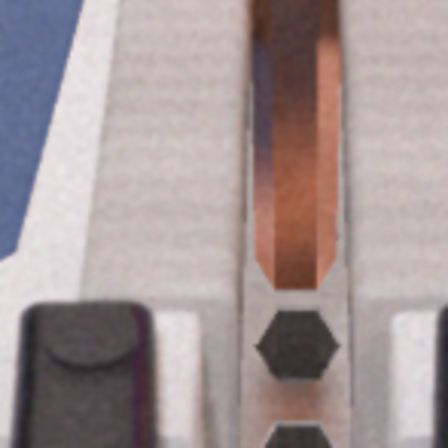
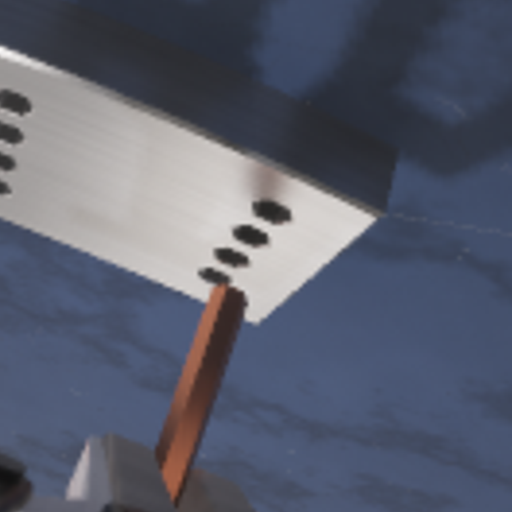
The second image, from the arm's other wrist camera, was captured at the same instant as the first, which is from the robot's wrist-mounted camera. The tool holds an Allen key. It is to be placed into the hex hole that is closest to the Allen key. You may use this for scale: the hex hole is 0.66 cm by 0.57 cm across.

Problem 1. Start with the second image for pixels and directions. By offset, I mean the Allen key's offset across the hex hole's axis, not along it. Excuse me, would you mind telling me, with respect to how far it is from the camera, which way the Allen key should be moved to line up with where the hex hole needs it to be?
Nearer the camera
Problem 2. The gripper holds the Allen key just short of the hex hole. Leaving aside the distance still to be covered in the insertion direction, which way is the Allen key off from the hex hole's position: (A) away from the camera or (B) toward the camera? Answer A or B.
A
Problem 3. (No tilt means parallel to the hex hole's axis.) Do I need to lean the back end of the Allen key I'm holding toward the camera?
Yes.
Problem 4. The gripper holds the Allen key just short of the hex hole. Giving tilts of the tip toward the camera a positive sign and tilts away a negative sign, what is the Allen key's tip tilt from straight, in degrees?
+2.5°
